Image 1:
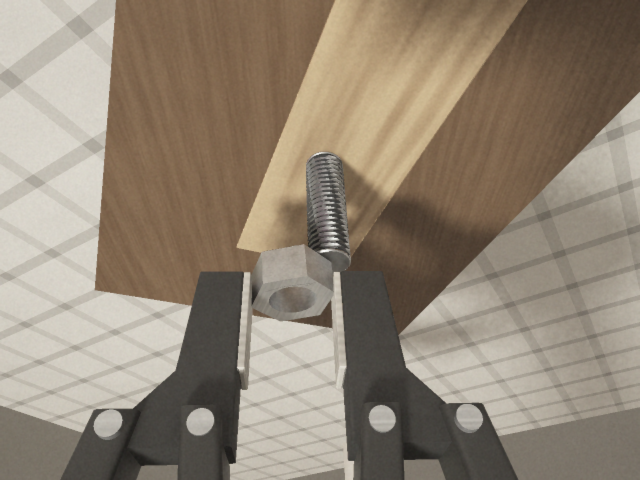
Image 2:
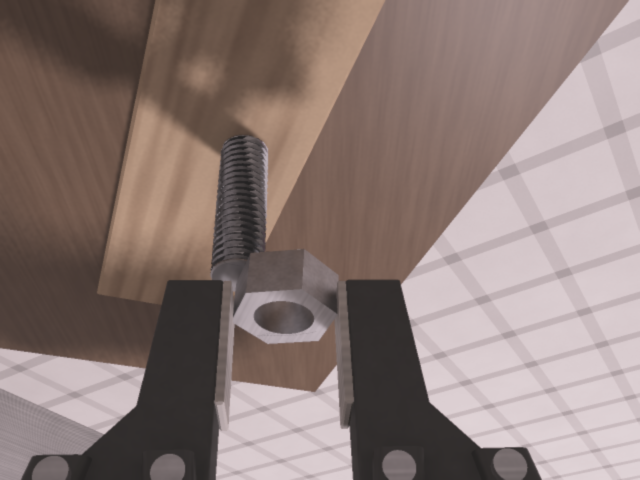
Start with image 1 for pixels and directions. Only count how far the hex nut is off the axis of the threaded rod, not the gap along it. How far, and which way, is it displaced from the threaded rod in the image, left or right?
8.8 mm left
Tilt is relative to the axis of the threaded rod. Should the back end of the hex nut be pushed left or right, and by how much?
Left, 3.5°
